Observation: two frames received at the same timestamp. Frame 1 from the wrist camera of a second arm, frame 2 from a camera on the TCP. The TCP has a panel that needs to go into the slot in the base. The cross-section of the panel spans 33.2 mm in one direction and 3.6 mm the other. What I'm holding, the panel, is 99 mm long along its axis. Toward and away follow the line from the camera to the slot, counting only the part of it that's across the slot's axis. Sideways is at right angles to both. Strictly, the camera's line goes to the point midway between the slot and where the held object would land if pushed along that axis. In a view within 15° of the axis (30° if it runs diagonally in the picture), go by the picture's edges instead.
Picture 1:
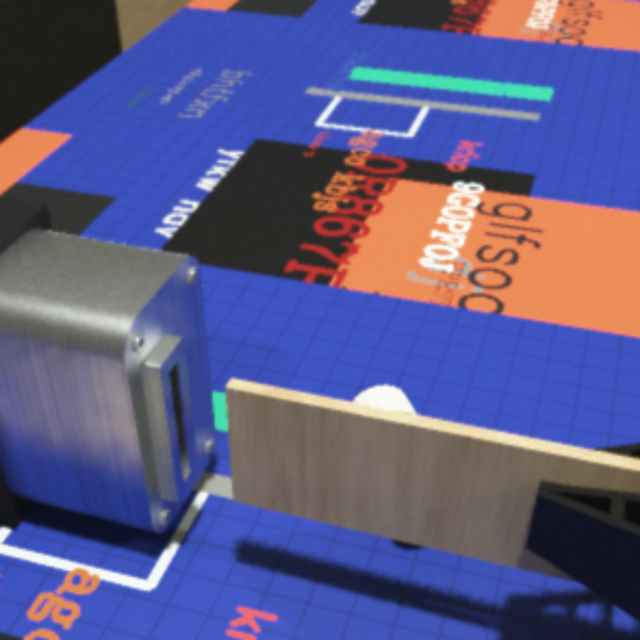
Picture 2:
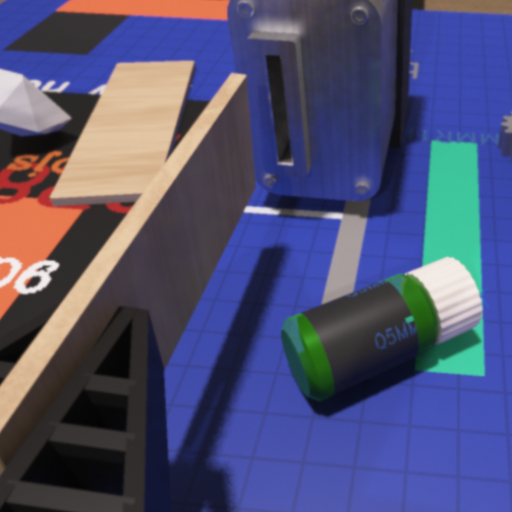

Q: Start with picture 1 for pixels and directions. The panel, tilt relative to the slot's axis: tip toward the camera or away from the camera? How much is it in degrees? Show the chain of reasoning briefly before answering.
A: If it were straight, the panel would be seen about 71° from end-on
It's seen about 70° from end-on
Its back end leans 71 - 70 = 1° toward the camera, so its tip points away from the camera
=> Away, 1°
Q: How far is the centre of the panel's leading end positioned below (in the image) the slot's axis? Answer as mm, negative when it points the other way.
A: 1.6
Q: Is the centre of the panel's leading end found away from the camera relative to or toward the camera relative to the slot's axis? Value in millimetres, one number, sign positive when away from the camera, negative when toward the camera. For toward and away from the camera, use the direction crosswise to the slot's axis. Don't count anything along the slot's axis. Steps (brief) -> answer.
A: Picture 1: tip at (231, 442), slot at (180, 424)
Picture 2: tip at (244, 133), slot at (279, 113)
Let g be the gap along the axis, d the offset away from picture 1's camera, and s the offset downward in picture 1
s ≈ 1.6 mm
In picture 1 it looks 12.4 mm out along the axis: 0.93 g + 0.38 d = 12.4
In picture 2 it looks -5.3 mm across the axis (right is positive): 0.97 d - 0.26 s = -5.3
Solving: g = 15.4 mm, d = -5.0 mm
=> -5.0
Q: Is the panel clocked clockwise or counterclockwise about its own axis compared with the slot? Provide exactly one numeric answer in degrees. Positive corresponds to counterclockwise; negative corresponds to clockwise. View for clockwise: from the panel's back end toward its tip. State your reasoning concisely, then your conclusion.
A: Across its tip, its midline runs from (227, 382) to (235, 496)
Matched to the slot, that would run from (226, 385) to (237, 494)
So it's rolled about 3° clockwise
=> -3
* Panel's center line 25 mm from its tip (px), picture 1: (334, 464)
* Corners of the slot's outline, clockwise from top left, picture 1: (177, 362), (190, 469), (184, 480), (170, 372)
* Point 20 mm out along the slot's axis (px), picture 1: (258, 441)
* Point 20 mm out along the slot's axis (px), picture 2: (259, 152)
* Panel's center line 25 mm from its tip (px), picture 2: (211, 190)
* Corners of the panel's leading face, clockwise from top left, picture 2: (231, 72), (246, 74), (256, 187), (243, 185)
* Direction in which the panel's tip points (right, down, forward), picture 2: [0.12, -0.64, 0.76]
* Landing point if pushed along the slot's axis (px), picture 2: (261, 104)
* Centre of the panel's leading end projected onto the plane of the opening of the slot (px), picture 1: (171, 428)
